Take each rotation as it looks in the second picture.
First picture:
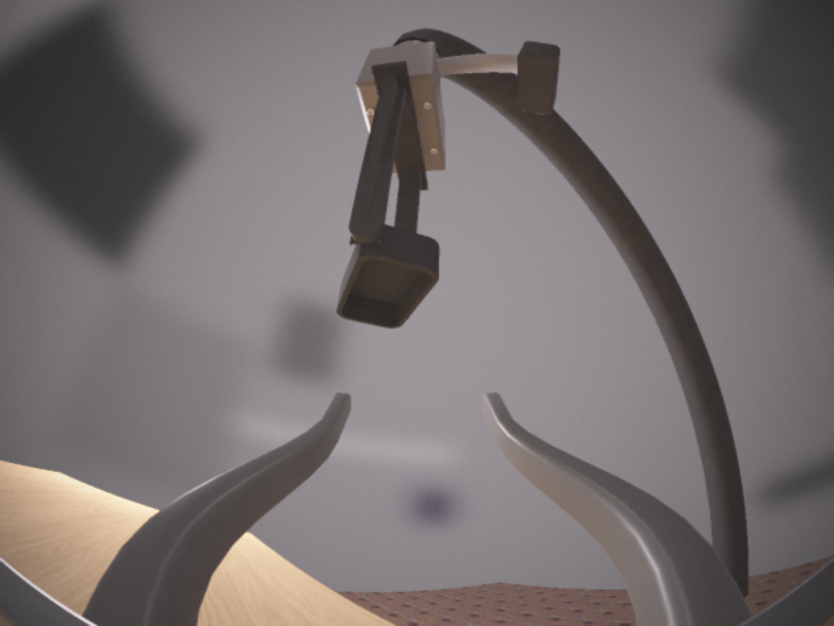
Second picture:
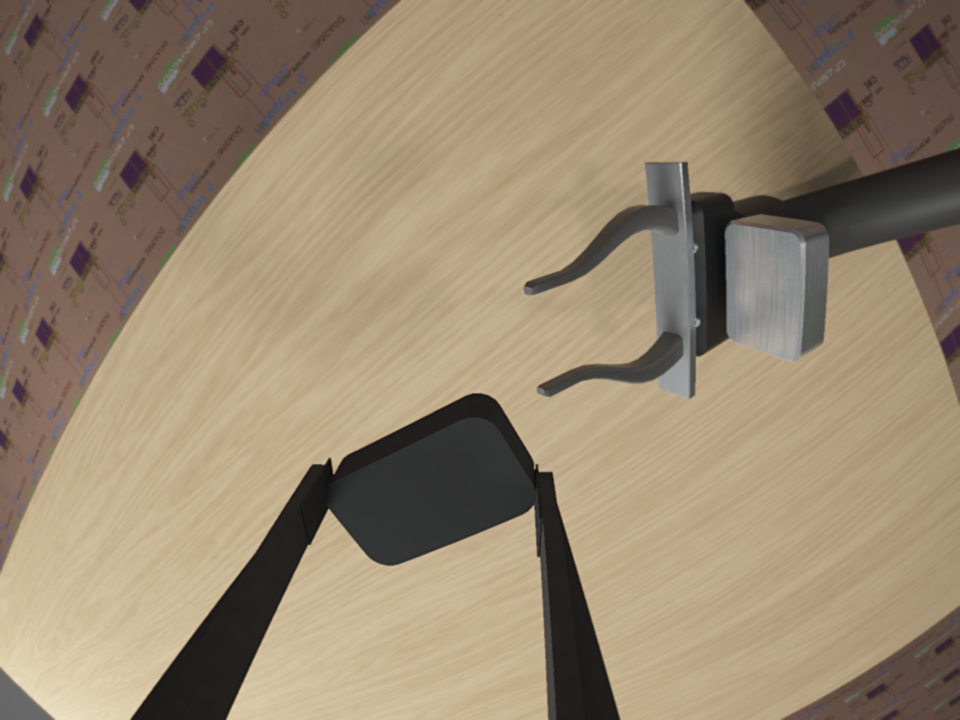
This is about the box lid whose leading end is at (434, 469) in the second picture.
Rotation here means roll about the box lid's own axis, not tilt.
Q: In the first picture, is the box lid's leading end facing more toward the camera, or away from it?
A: toward
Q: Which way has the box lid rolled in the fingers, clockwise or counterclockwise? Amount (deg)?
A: 29 degrees counterclockwise
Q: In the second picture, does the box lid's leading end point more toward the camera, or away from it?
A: away
